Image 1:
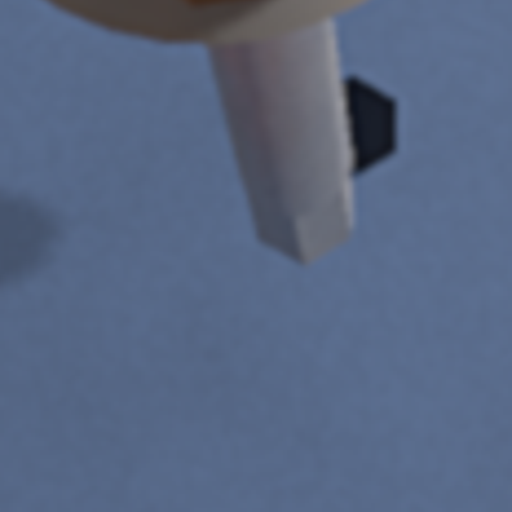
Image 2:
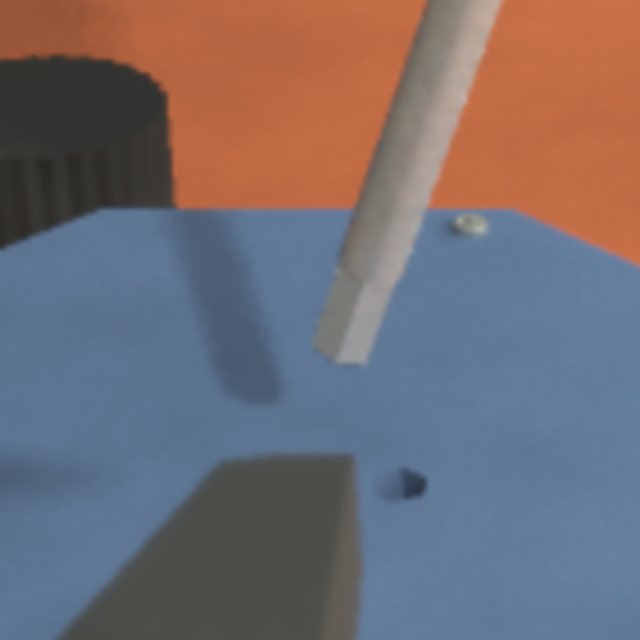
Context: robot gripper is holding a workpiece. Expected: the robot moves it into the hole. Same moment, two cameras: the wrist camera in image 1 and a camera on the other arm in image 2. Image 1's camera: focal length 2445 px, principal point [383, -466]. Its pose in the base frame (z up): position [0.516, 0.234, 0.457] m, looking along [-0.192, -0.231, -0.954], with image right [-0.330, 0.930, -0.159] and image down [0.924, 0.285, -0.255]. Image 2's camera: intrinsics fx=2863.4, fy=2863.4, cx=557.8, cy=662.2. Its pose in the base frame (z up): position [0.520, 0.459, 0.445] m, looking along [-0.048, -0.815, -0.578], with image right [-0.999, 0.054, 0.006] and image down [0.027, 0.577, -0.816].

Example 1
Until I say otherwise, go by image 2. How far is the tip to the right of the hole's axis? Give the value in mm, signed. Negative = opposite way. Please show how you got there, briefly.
Tip at [339, 350], hole at [396, 484]
Gap along the axis ≈ 17.0 mm
Pushed straight in, it lands at [345, 495]
Its miss has a component of 51.7 px left
Scale that way ≈ 9.67 px/mm
Offset = 51.7 / 9.67 = 5.3 mm
=> -5.3

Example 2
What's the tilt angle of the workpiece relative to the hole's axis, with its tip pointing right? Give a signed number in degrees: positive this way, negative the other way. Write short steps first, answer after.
Tip at [339, 350]
30 mm back along its center line: [433, 85]
If it were straight, that would be at [327, 69]
The difference has a component of 106.0 px right
At about 10.65 px/mm, that's 106.0 / 10.65 = 10.0 mm
Its rear end leans asin(10.0 / 30) = 19° that way, so its tip points left
=> -19
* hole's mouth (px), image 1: [353, 126]
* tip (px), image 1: [305, 214]
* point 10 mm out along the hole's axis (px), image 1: [326, 122]
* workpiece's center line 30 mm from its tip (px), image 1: [268, 29]
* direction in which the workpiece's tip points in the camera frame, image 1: [0.04, 0.55, 0.84]
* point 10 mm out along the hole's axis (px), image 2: [394, 401]
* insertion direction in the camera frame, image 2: [-0.01, 0.82, 0.58]
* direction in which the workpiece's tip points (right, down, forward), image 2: [-0.34, 0.78, 0.53]
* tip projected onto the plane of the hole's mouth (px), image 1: [352, 212]
